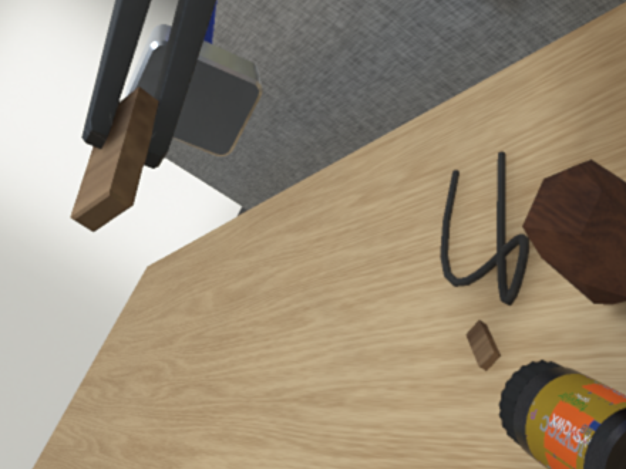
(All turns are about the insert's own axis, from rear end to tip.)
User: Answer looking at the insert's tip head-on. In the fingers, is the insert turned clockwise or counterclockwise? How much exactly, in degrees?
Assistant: clockwise, 20°
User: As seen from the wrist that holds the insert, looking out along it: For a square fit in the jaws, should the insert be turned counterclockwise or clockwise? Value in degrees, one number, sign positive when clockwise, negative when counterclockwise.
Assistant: 20
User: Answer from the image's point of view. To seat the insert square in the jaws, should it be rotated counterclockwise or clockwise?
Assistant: counterclockwise
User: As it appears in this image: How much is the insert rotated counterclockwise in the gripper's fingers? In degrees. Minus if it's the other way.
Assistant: -20
